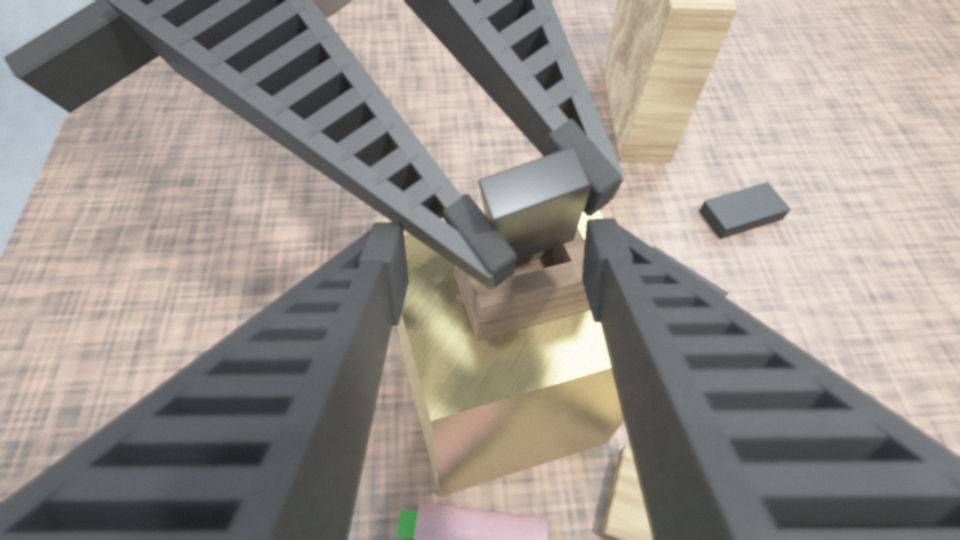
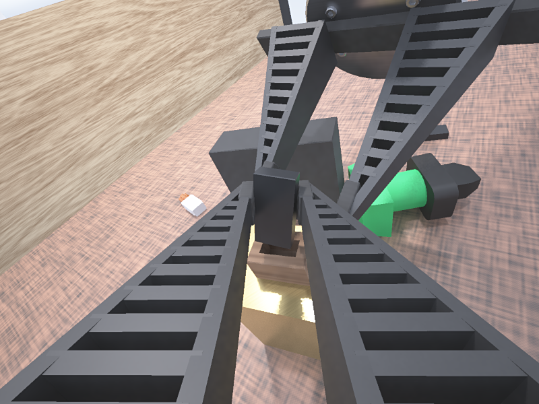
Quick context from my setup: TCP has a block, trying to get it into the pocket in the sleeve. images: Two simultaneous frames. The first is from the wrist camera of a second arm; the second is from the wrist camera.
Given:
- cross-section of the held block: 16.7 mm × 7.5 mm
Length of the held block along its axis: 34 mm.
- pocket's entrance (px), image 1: (527,255)
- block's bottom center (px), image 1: (531,238)
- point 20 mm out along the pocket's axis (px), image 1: (537,196)
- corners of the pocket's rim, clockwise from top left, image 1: (482,248), (557,230), (572,261), (495,280)
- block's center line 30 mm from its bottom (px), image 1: (533,190)
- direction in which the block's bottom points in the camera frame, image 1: [0.08, 0.21, 0.97]
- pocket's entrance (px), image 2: (279,246)
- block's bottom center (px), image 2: (274,240)
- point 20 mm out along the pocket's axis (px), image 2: (266,220)
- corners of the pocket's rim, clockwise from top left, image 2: (264,237), (299,240), (295,257), (258,253)
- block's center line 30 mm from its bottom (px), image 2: (276,181)
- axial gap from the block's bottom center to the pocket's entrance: 5.6 mm
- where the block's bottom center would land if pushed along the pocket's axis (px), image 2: (277,247)
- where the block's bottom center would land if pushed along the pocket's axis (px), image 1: (528,253)
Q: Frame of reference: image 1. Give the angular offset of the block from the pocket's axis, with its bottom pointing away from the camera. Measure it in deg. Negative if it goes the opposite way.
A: 22
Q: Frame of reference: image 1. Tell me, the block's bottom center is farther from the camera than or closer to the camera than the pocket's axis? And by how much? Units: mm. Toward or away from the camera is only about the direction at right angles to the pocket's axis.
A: farther, 0.6 mm
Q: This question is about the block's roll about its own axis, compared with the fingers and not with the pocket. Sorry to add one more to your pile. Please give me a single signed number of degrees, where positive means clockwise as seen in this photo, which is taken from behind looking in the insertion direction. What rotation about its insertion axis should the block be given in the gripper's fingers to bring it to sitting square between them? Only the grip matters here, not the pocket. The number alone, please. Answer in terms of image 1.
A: -18
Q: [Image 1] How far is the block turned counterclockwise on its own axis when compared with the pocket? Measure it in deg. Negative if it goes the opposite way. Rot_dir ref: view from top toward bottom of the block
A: 1
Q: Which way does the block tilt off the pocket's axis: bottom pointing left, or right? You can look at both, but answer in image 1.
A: right
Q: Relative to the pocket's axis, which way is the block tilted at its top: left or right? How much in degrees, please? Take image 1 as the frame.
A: left, 2 deg
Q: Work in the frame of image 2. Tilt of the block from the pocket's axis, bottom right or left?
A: left
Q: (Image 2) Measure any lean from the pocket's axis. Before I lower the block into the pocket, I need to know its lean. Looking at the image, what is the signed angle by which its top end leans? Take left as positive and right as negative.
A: -21°
